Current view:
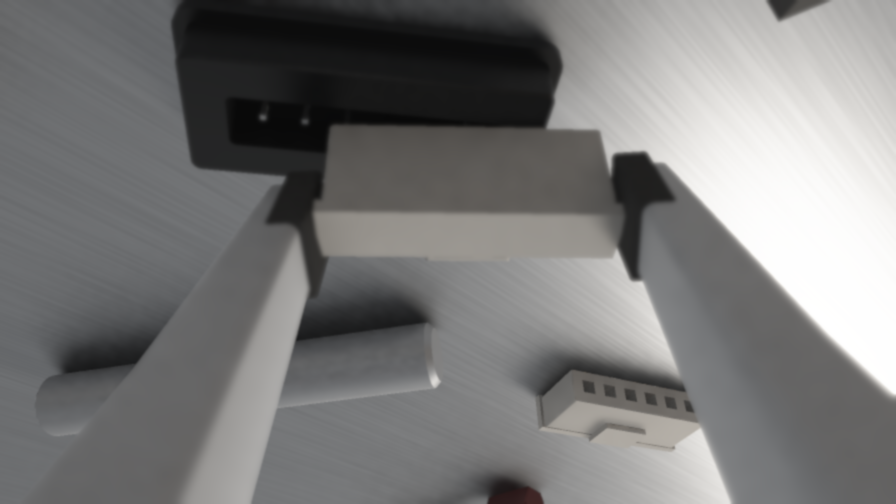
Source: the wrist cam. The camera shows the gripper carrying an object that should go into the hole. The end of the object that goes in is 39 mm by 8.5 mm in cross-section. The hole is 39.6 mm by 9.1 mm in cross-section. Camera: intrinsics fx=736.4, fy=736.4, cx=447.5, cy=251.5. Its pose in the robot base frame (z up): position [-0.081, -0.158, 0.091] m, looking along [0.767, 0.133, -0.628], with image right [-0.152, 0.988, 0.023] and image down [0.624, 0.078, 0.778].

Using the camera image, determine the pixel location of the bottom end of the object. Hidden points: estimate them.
(465, 147)
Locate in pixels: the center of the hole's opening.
(366, 134)
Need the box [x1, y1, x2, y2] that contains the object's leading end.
[329, 123, 601, 170]
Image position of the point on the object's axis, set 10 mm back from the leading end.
(467, 197)
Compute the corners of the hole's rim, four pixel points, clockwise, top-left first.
(224, 96), (506, 125), (493, 169), (229, 144)
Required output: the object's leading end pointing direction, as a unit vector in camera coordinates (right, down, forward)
[-0.02, -0.78, 0.63]
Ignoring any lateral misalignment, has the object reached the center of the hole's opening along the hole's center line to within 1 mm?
Yes
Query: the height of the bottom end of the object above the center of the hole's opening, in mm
0.5 mm
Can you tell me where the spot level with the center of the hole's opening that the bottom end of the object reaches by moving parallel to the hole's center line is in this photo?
(464, 145)
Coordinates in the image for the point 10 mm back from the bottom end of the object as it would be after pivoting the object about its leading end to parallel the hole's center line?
(467, 197)
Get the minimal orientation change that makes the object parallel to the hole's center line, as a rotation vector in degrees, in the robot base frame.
[0, 0, 0]
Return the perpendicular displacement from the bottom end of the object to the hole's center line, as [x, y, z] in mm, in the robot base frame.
[-0.2, -14.5, 0.0]
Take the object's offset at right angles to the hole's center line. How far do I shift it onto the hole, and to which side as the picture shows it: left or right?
14.4 mm to the left
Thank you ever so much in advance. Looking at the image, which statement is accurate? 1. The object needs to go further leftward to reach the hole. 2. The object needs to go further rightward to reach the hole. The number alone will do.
1
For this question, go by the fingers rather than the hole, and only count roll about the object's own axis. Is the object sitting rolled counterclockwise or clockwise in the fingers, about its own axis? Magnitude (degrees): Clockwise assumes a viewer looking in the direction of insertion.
Clockwise, 5.8 degrees
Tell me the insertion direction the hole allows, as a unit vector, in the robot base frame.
[0.00, 0.00, -1.00]
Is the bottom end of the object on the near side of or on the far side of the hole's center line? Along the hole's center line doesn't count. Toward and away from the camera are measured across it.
Far side
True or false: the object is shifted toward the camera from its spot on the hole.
False
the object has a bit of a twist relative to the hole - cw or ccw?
ccw
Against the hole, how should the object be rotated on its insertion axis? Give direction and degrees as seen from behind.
Clockwise 6.3°
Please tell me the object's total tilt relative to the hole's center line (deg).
0.0 degrees
